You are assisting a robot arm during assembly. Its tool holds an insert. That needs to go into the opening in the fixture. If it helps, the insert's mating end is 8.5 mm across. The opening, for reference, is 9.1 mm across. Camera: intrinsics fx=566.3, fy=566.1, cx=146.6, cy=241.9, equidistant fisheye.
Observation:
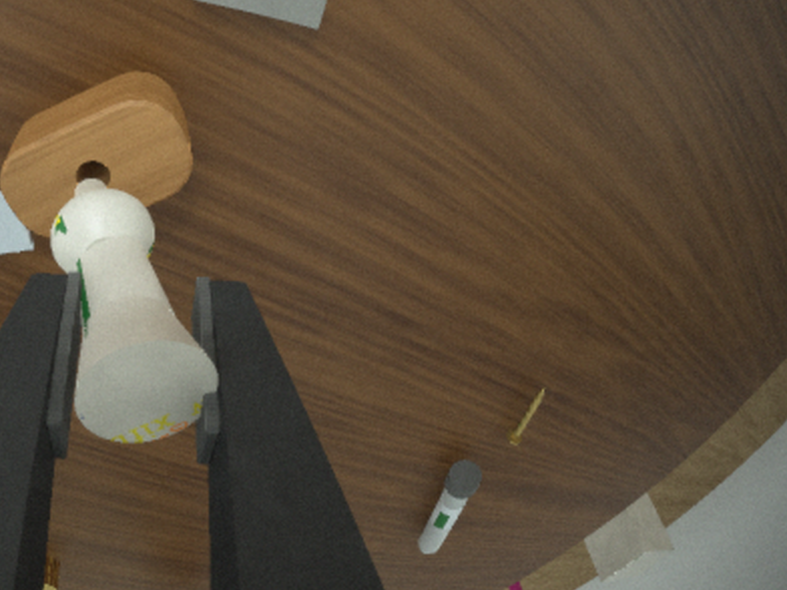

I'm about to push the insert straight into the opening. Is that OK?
Not yet. Tilt the insert's rear end 11 degrees to the left and 6 degrees further from the camera, pivoting on its tip. Move the insert 2 mm nearer to the camera. Then push it straight in.
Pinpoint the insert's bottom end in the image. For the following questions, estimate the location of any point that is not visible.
x=90, y=192
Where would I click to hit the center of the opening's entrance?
x=93, y=176
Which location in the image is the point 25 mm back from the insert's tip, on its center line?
x=104, y=241
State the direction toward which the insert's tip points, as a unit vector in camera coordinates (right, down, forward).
[-0.20, -0.51, 0.84]
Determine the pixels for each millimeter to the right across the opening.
3.8
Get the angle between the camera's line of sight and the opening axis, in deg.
29
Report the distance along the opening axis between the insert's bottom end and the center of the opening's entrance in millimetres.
5 mm
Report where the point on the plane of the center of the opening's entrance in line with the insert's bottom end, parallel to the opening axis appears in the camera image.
x=92, y=183
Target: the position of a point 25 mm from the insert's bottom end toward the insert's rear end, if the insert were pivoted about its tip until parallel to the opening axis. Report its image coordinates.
x=81, y=249
